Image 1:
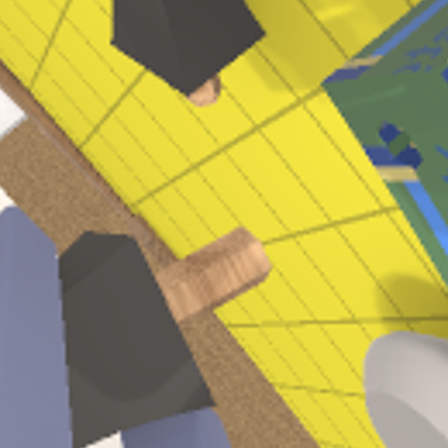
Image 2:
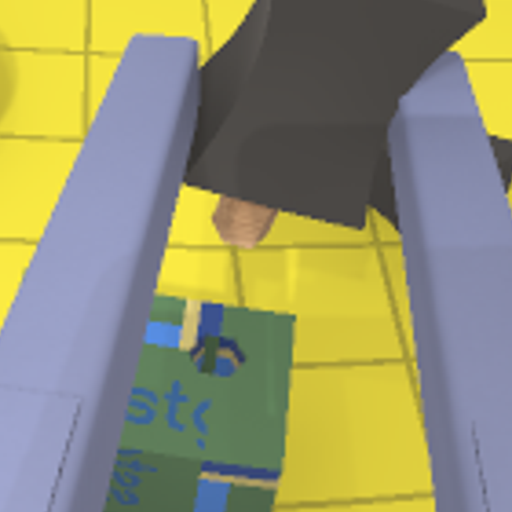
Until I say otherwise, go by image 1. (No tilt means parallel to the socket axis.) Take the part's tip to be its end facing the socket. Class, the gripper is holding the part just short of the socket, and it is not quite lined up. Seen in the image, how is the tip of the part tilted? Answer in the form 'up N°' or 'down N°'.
down 10.6°

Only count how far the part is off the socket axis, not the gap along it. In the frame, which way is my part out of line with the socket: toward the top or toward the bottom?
top

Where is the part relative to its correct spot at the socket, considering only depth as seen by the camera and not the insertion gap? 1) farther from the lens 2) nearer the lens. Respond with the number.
1

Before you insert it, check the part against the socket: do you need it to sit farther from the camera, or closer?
Closer

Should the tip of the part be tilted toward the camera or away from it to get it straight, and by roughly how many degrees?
Toward the camera, 3.8°
